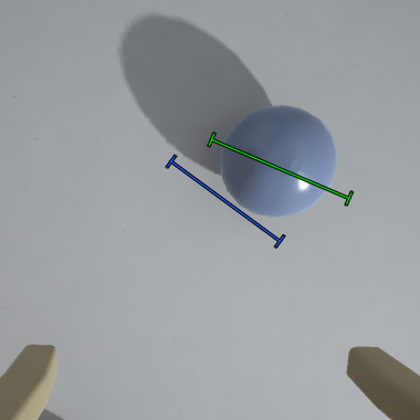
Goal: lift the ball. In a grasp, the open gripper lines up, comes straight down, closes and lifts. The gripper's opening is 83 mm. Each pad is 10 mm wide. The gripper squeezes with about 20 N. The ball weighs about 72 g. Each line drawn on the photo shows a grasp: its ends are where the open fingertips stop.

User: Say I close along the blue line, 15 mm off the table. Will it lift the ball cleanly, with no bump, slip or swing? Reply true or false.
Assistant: false
